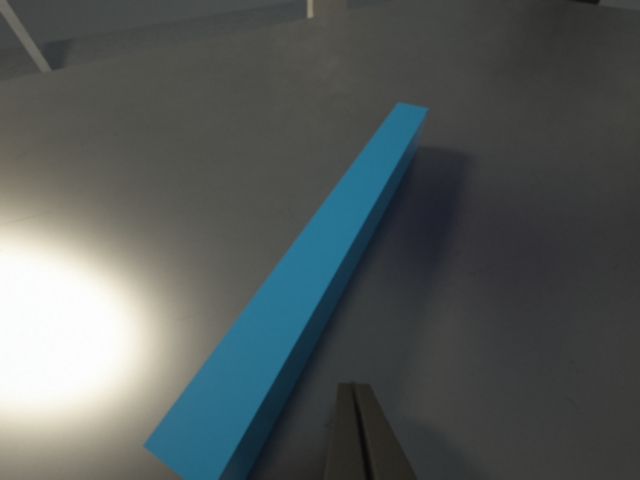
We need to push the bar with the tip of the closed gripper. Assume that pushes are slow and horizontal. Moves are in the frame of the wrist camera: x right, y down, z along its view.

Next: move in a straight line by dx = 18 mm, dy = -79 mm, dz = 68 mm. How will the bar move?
It slides along with almost no turn.
